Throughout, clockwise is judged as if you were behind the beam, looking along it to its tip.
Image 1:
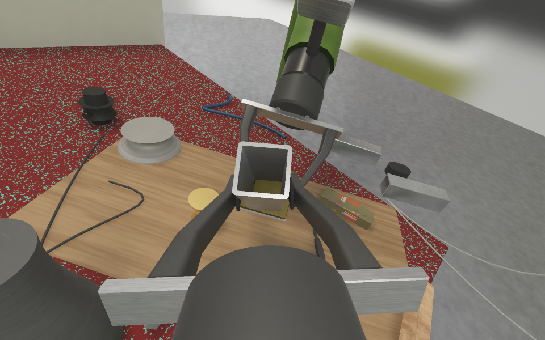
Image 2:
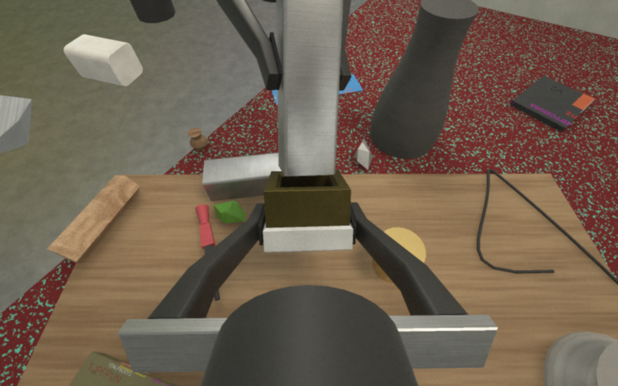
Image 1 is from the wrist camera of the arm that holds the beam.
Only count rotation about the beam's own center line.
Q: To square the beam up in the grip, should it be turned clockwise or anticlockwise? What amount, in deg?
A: anticlockwise, 7 degrees
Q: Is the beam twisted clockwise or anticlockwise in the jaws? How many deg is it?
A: clockwise, 7 degrees
